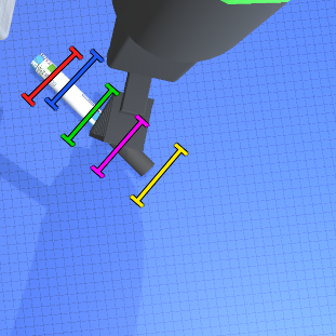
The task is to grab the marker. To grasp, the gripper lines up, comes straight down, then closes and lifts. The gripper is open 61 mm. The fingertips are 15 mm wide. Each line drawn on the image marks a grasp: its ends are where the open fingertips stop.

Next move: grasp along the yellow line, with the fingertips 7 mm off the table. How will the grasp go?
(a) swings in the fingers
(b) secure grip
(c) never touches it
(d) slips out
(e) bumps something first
c
